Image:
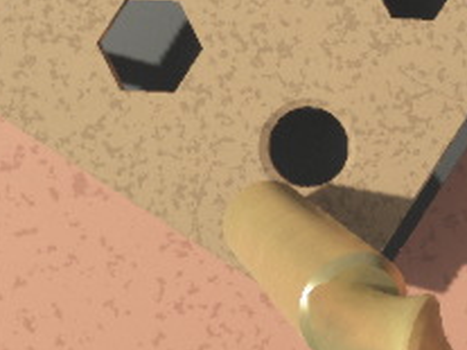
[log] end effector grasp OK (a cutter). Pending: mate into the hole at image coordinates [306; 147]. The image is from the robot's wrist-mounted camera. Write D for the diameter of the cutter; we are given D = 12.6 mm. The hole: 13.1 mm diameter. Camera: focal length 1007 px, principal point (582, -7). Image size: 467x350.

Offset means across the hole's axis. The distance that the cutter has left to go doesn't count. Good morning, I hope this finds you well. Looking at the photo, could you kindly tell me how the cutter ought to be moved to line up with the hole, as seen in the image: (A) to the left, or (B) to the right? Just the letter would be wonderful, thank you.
B

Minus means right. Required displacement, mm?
-4.8 mm

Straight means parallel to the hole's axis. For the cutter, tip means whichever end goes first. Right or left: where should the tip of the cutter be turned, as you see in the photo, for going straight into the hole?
right

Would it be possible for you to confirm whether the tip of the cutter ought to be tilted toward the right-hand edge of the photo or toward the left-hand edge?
It ought to be tilted toward the right-hand edge.

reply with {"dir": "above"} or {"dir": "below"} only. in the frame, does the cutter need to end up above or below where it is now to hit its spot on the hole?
{"dir": "above"}
